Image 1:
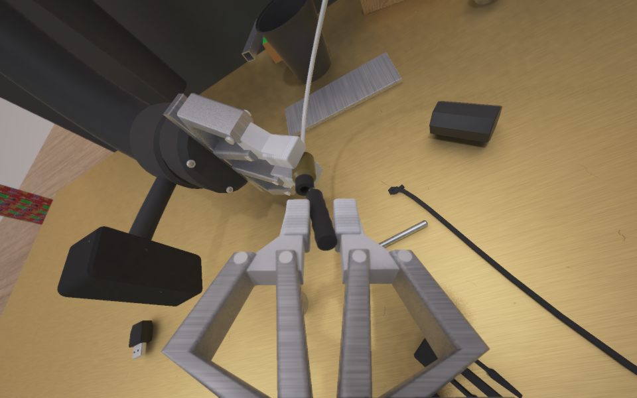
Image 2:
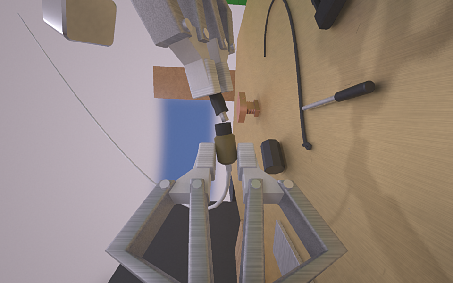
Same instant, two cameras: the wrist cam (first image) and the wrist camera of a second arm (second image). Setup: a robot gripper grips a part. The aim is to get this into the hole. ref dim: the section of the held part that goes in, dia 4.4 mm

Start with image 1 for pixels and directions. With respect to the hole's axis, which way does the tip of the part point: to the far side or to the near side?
far side
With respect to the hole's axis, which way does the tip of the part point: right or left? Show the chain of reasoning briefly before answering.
Tip at (312, 190)
30 mm back along its center line: (323, 228)
If it were straight, that would be at (317, 243)
The difference has a component of 6.1 px right
At about 2.42 px/mm, that's 6.1 / 2.42 = 2.5 mm
Its tail end leans asin(2.5 / 30) = 5° that way, so its tip points left
So: left
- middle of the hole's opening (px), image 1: (305, 189)
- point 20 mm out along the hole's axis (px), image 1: (307, 222)
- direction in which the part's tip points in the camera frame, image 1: [-0.16, -0.53, 0.83]
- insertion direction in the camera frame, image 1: [-0.09, -0.77, 0.63]
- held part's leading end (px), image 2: (225, 121)
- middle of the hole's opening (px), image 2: (222, 123)
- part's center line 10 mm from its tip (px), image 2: (219, 105)
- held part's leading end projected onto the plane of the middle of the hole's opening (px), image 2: (225, 122)
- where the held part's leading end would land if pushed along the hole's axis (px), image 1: (312, 189)
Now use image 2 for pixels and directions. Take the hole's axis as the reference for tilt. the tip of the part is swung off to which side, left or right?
right
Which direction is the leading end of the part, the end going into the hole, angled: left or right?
right
